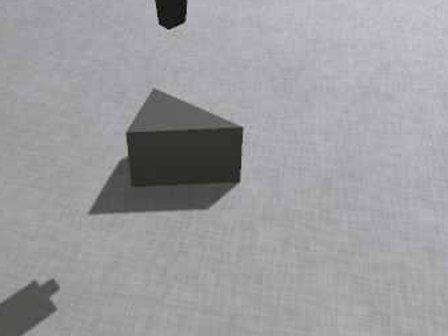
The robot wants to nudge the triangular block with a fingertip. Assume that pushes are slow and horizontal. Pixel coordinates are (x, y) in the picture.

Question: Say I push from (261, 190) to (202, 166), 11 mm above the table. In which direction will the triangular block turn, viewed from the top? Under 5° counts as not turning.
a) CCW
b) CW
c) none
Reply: a
